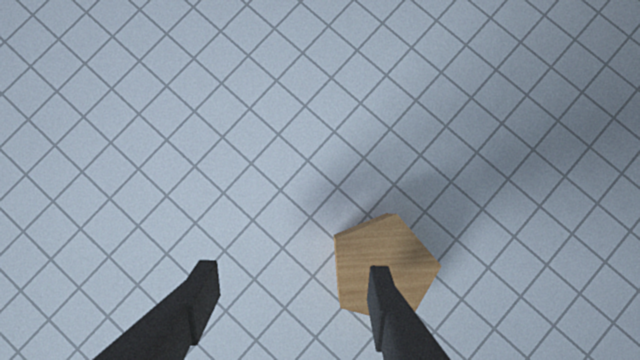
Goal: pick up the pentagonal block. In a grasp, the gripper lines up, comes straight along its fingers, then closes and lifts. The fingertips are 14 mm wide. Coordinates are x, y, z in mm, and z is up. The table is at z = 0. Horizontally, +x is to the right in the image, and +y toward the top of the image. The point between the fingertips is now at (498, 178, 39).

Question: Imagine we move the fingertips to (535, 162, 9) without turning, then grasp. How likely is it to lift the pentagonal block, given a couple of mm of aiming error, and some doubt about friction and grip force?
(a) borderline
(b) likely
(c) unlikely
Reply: b
